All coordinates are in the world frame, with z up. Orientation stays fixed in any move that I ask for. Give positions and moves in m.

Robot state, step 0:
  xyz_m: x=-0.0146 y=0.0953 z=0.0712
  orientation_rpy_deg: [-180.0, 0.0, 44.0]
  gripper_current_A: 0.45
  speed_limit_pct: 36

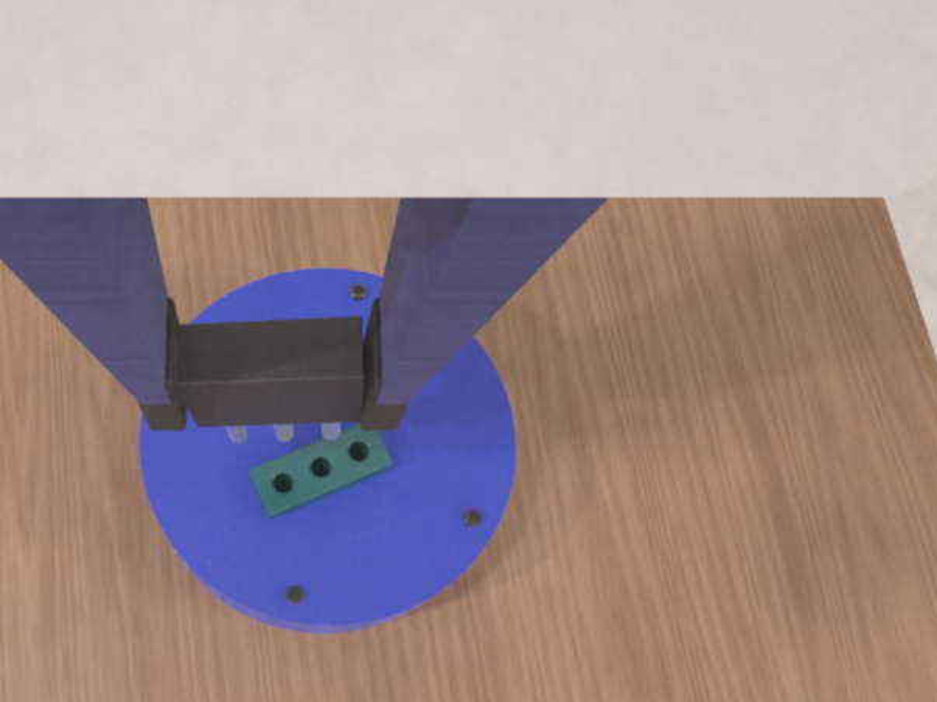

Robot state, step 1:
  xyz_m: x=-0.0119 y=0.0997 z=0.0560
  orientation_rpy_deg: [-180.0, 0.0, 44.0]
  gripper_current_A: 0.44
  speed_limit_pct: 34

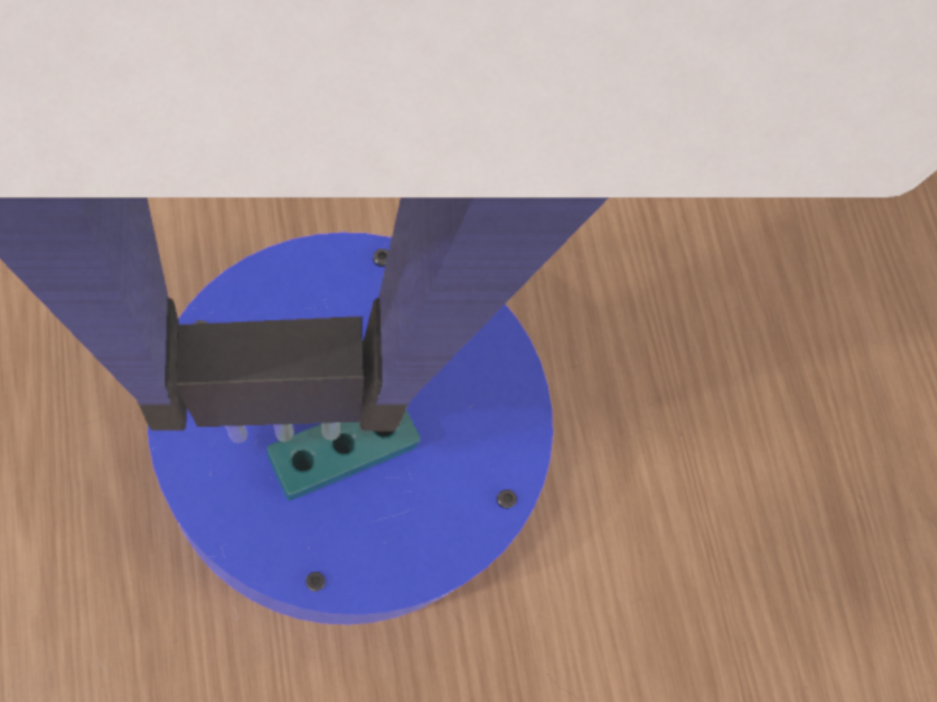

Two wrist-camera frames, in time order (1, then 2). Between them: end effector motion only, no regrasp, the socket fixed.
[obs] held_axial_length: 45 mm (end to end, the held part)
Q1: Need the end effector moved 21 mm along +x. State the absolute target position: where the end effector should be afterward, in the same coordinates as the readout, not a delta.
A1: x=0.0091 y=0.0997 z=0.0560

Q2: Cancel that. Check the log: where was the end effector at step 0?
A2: x=-0.0146 y=0.0953 z=0.0712
